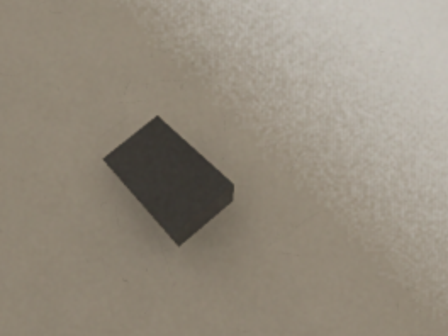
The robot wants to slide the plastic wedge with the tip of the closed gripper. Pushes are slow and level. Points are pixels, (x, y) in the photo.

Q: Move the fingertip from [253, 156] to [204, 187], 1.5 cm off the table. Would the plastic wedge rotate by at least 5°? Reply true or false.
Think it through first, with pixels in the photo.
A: In the photo, it goes mostly left.
The center of mass is at [176, 186].
The push's line passes below the center of mass.
Pushing left, below the center of mass, turns it clockwise.
Answer: true
